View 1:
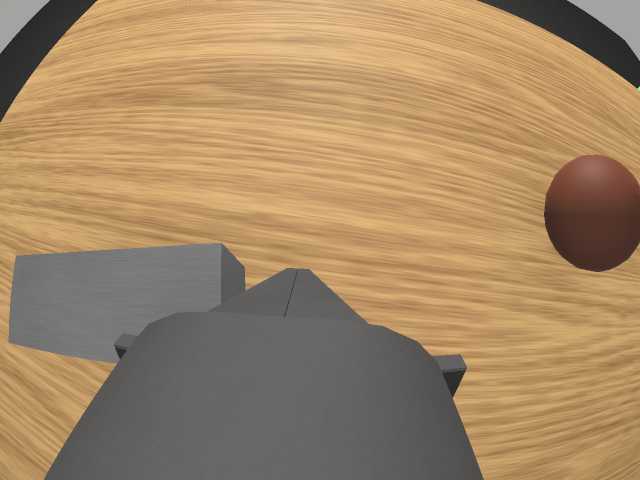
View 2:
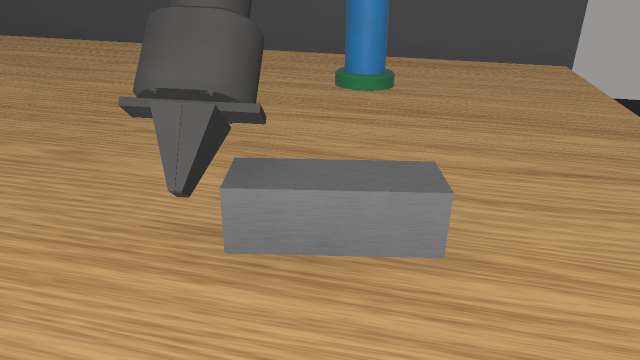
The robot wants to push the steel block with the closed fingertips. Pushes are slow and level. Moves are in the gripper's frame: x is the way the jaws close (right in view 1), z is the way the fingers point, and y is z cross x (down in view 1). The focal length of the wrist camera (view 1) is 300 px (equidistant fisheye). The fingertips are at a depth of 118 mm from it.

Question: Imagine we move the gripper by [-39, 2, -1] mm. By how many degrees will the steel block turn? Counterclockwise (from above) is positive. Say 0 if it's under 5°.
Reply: 0

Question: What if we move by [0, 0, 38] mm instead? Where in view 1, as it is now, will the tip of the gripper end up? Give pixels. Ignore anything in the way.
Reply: [303, 246]
